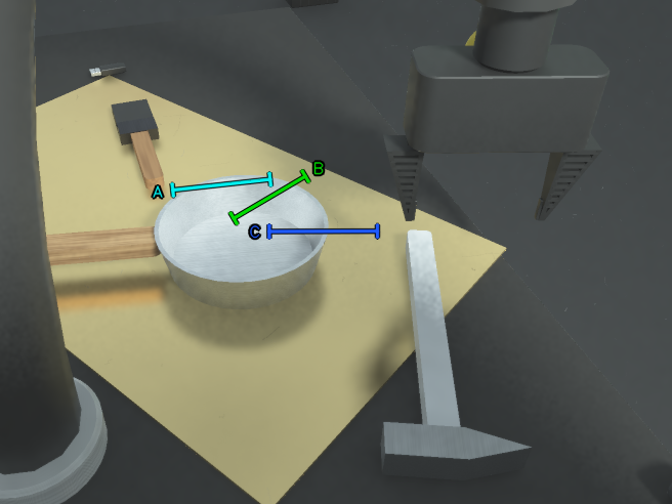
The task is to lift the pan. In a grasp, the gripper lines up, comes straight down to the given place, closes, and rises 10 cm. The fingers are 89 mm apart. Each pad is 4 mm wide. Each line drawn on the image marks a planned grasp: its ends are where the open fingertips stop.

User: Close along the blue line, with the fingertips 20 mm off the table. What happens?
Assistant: It swings in the fingers, since they grip too far from its center of mass.
